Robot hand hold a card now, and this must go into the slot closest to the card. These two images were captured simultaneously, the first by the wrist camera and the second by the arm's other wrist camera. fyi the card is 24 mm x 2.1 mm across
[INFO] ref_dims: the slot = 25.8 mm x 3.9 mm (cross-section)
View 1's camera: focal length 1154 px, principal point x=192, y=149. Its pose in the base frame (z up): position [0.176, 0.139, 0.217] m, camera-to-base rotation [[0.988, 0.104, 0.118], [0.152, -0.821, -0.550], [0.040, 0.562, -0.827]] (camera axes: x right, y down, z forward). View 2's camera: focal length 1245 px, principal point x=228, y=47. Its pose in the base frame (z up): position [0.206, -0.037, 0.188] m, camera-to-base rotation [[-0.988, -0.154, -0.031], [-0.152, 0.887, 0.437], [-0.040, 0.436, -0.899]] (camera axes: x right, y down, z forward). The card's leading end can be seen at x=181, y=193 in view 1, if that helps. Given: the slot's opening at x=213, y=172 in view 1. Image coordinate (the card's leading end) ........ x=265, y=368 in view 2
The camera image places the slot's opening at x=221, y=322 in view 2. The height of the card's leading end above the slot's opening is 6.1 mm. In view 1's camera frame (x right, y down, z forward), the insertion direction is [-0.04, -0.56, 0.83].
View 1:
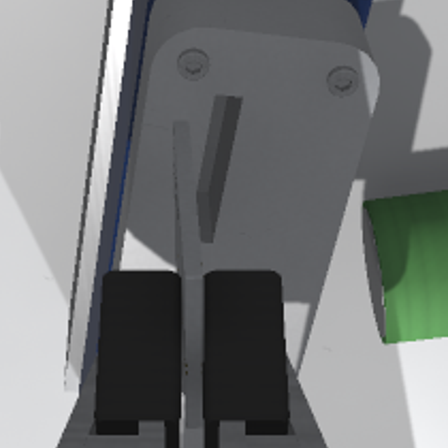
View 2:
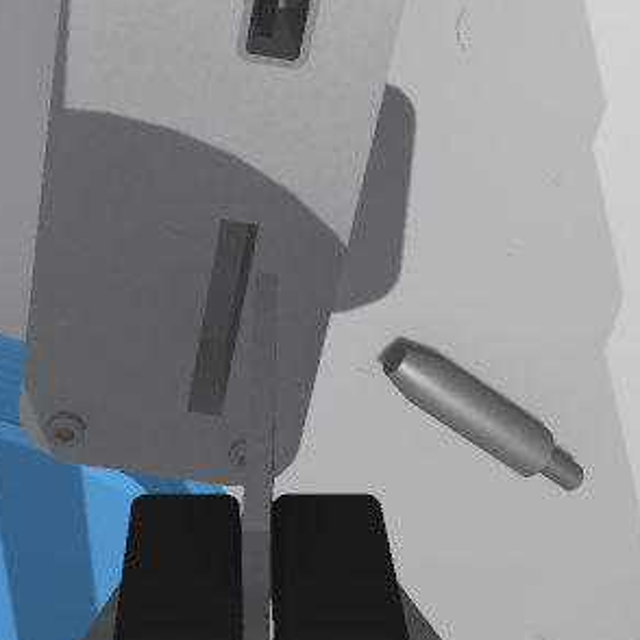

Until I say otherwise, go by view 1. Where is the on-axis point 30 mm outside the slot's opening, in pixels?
x=227, y=314
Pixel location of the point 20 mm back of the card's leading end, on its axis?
x=189, y=288
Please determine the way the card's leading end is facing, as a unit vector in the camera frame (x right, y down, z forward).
[-0.05, -0.56, 0.83]
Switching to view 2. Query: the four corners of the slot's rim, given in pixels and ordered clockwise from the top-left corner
x=221, y=219, x=259, y=224, x=221, y=416, x=186, y=411
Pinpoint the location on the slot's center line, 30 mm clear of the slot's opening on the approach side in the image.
x=205, y=547
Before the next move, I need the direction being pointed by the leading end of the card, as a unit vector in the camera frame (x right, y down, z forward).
[0.05, -0.44, 0.90]
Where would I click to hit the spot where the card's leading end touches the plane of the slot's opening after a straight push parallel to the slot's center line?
x=266, y=329
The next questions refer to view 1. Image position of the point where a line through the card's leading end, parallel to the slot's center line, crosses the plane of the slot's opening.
x=180, y=167
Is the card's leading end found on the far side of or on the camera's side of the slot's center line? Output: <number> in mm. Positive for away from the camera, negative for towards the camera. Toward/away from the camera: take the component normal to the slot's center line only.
-1
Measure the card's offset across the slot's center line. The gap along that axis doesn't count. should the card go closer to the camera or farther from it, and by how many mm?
farther from the camera, 1 mm
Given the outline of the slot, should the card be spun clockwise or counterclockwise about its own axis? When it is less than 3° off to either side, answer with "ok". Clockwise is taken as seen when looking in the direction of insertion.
clockwise
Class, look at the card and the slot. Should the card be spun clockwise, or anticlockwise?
clockwise
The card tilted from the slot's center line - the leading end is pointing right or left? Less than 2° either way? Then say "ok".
ok
